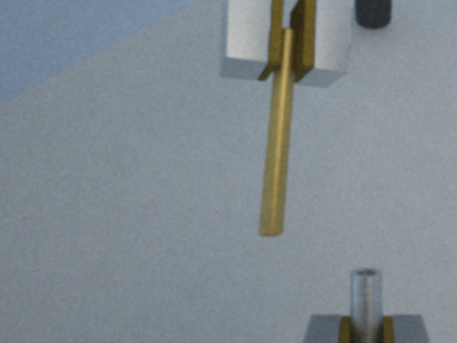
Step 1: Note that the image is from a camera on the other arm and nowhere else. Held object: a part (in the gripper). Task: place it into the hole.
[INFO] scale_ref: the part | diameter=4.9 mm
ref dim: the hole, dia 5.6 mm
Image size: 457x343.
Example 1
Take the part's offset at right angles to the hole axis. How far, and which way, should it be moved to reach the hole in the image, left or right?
23 mm right
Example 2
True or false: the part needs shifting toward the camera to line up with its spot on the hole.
False
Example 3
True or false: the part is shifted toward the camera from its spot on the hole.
True
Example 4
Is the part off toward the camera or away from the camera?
toward the camera
